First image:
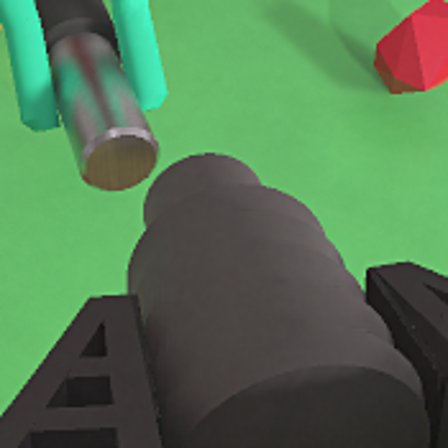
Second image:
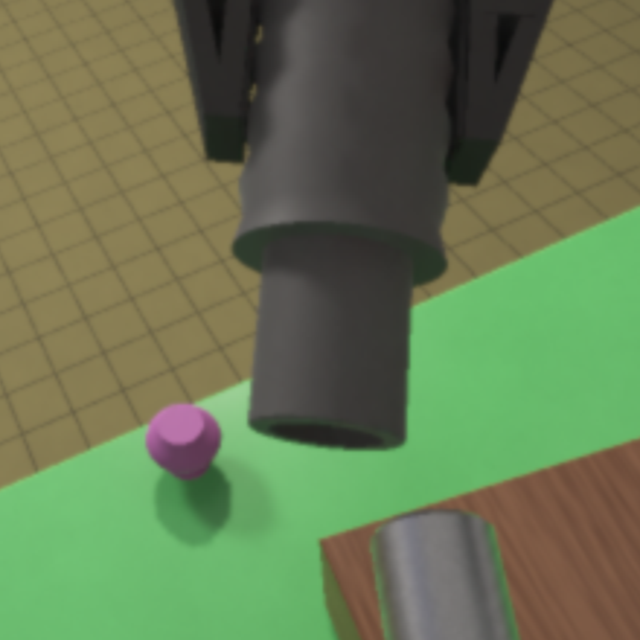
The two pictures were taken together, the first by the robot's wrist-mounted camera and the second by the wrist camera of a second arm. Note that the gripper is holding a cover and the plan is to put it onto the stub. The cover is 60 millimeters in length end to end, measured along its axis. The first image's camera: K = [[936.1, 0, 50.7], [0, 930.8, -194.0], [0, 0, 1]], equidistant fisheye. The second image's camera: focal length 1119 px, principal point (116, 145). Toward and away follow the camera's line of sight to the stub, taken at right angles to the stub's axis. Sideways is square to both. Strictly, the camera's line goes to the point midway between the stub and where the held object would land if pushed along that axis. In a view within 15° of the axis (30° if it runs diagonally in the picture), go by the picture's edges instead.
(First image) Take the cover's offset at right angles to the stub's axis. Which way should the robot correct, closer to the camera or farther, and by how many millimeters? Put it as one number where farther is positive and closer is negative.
-4.5 mm

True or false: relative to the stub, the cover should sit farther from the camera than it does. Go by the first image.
False

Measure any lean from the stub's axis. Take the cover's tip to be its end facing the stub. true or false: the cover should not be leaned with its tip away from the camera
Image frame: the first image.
true

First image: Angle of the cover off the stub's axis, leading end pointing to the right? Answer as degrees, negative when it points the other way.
3.3

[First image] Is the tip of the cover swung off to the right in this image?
Yes.
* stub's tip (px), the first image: (121, 163)
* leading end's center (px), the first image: (204, 208)
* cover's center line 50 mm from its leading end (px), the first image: (280, 407)
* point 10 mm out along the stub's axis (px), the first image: (138, 204)
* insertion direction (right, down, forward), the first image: [-0.18, -0.28, 0.94]
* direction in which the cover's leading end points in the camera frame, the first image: [0.00, 0.00, 1.00]
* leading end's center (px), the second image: (325, 435)
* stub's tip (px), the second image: (430, 529)
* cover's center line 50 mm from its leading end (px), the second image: (351, 52)
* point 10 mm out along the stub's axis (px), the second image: (413, 442)
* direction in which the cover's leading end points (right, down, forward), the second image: [-0.14, 0.91, -0.39]
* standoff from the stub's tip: 11.8 mm
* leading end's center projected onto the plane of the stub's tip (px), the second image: (339, 537)
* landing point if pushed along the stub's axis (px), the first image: (180, 160)
